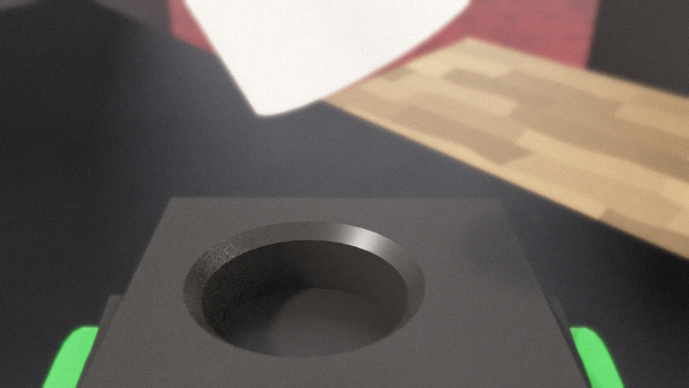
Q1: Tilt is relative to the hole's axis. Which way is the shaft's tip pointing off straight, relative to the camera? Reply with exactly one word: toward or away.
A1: toward

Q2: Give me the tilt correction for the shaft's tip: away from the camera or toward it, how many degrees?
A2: Away from the camera, 3°

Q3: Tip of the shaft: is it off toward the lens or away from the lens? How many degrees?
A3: Toward the lens, 3°

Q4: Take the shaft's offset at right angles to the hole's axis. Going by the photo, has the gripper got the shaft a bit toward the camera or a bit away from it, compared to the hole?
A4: A bit toward the camera, 2 mm.

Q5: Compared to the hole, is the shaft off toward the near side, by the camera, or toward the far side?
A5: Toward the near side, 2 mm.

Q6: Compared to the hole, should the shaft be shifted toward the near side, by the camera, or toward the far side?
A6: Toward the far side, 2 mm.

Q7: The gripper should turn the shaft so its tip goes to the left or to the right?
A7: So the tip goes to the left.

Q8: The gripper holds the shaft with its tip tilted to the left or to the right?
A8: The tip is tilted to the right.

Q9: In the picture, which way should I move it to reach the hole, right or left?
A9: left

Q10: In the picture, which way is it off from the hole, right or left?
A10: right
